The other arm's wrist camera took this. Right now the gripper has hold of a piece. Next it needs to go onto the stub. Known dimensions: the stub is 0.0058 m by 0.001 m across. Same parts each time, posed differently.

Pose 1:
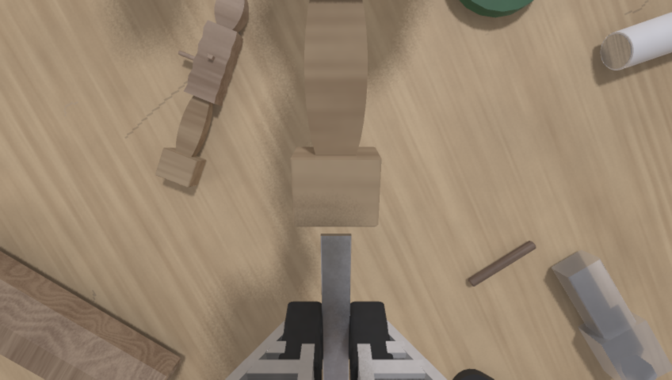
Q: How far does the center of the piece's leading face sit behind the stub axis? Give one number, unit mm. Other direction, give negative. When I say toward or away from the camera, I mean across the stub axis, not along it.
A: 0.0

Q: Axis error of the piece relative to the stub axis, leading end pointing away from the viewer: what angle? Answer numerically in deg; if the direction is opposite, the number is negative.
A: 0

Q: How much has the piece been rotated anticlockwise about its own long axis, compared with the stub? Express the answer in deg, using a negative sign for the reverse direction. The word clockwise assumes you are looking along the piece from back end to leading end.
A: 0
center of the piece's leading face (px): [335, 215]
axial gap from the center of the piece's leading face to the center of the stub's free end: 3.9 mm

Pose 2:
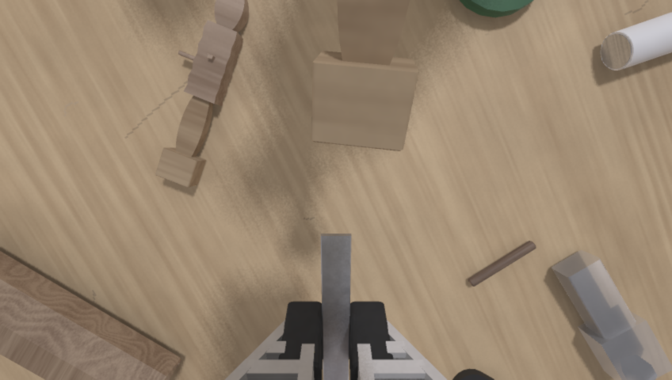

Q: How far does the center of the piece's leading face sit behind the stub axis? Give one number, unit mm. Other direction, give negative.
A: +0.1

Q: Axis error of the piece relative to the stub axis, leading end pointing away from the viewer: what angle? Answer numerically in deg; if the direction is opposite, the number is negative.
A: +13

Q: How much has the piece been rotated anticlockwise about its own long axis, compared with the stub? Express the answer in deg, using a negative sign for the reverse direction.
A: -6
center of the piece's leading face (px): [358, 135]
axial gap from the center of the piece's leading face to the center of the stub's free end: 18.6 mm

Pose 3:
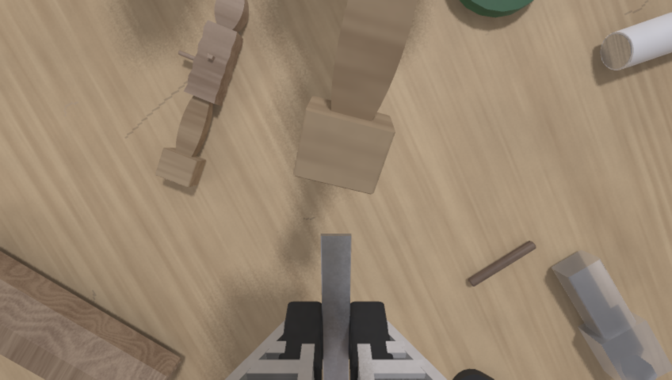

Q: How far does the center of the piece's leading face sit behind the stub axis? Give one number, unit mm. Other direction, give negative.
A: +3.3

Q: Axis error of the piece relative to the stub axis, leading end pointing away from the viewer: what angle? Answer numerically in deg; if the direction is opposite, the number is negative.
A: +10

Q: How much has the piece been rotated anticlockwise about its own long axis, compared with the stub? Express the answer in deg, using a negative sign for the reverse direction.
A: -2
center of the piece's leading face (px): [334, 173]
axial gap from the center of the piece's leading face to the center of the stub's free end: 10.9 mm

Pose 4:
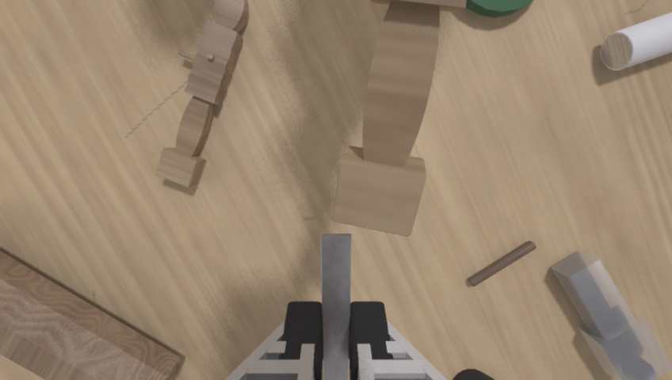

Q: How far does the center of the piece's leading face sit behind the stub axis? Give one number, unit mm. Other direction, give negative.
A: +3.3

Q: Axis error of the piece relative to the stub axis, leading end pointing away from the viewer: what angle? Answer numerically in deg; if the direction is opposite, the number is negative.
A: +7

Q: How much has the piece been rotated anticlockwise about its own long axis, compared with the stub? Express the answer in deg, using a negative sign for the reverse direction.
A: -11
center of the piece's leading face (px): [372, 216]
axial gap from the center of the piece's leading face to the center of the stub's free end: 2.4 mm

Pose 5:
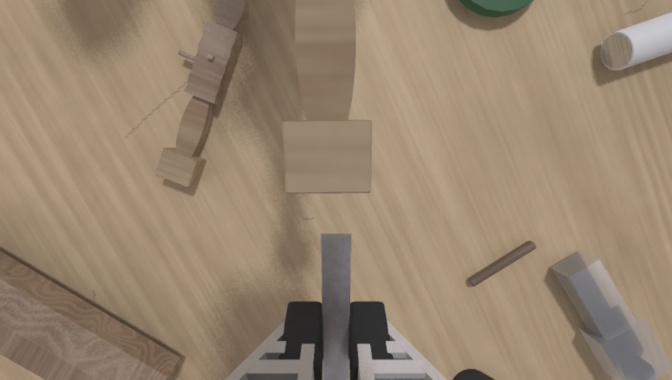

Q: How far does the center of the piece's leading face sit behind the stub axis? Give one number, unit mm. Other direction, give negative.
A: +1.0

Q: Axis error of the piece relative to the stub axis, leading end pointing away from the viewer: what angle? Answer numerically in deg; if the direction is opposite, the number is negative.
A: -7

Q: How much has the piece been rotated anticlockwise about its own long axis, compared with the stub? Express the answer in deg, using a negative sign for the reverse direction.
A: -1
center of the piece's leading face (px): [329, 187]
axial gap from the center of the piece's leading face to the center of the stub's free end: 9.0 mm

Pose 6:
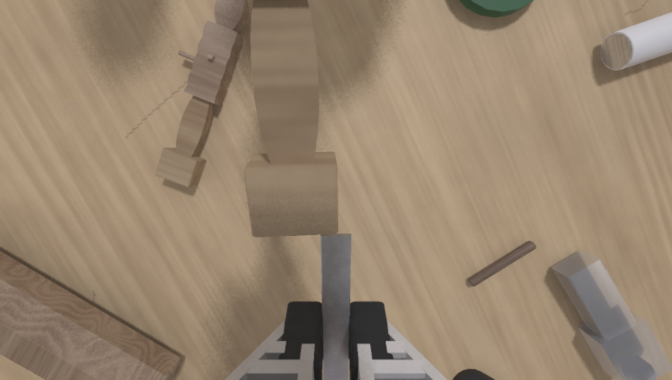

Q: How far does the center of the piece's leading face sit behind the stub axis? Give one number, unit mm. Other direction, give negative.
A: -0.7

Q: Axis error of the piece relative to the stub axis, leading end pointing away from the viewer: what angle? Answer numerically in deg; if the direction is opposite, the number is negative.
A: +2

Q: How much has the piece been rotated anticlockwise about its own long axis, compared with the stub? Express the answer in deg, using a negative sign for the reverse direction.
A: +3
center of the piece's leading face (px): [297, 222]
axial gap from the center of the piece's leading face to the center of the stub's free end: 3.0 mm

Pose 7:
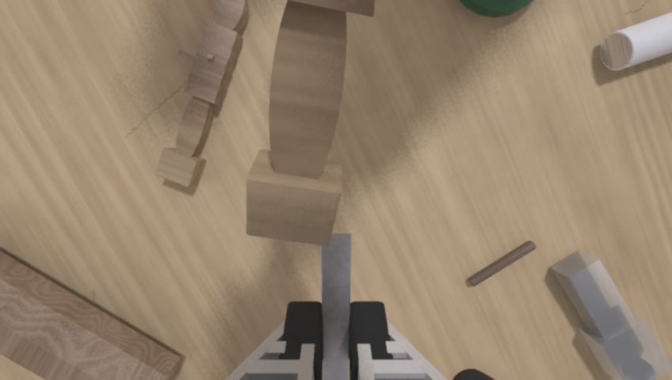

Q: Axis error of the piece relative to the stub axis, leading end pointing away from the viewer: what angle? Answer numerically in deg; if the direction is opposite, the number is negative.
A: +16

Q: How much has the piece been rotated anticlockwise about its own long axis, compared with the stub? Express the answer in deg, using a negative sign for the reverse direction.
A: 0
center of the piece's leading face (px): [291, 223]
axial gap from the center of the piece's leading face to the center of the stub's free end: 2.5 mm

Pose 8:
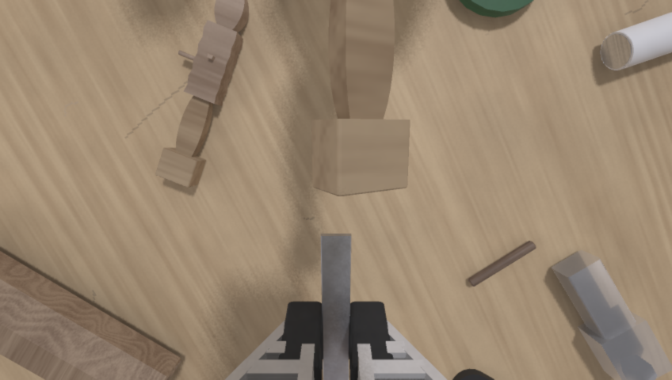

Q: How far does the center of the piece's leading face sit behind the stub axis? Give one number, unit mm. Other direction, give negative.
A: +0.2

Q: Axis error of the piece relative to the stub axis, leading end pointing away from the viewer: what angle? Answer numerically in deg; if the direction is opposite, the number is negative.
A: -9

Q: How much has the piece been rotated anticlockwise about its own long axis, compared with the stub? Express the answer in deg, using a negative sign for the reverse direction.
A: +30
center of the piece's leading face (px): [359, 187]
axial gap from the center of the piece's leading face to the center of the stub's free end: 9.3 mm
